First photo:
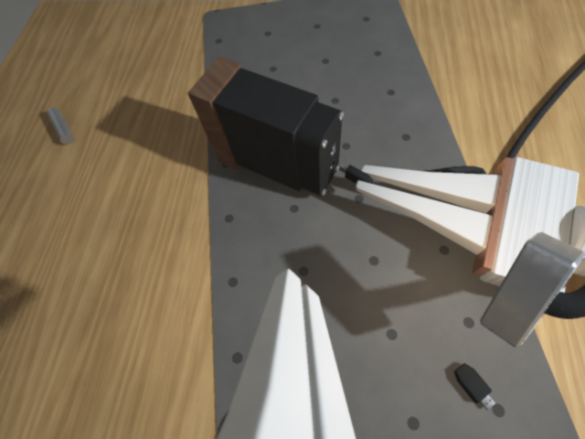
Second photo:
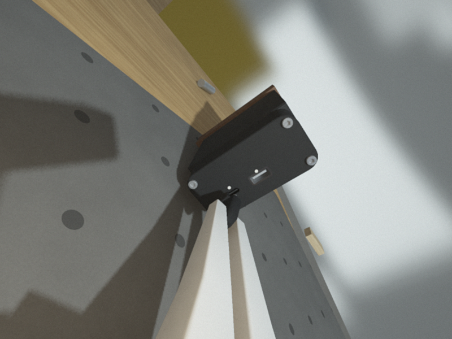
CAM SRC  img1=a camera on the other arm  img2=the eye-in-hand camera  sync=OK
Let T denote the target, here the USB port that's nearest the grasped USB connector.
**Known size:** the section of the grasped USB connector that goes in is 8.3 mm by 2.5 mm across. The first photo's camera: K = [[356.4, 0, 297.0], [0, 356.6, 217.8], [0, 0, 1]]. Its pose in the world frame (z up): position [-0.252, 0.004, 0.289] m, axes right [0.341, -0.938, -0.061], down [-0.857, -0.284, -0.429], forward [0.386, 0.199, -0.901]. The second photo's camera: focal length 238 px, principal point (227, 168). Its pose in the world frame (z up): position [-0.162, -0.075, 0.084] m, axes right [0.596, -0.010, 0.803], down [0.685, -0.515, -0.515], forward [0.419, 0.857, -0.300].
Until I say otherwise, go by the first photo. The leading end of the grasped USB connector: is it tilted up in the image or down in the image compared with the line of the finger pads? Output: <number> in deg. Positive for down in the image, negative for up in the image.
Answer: -12.4

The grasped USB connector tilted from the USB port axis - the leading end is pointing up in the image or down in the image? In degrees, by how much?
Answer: up, 6.2 deg

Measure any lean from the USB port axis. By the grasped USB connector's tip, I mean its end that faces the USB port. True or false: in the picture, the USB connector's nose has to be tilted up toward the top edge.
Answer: False

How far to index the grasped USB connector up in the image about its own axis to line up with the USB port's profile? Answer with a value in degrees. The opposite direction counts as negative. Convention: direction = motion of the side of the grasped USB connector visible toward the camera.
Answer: 3.6

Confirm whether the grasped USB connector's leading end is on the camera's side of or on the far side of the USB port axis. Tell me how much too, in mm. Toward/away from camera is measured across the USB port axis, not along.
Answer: far side, 0.7 mm
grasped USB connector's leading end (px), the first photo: (340, 167)
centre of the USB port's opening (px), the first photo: (333, 163)
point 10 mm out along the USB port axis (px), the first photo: (343, 168)
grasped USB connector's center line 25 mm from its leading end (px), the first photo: (365, 181)
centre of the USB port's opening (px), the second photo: (233, 192)
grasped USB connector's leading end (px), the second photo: (231, 198)
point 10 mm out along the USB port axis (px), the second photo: (232, 200)
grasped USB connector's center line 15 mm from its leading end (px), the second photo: (227, 211)
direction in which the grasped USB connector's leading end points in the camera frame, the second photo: [0.18, -0.37, 0.91]
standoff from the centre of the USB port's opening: 6.5 mm
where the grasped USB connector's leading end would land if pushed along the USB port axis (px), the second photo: (232, 192)
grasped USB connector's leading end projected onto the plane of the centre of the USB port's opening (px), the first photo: (333, 164)
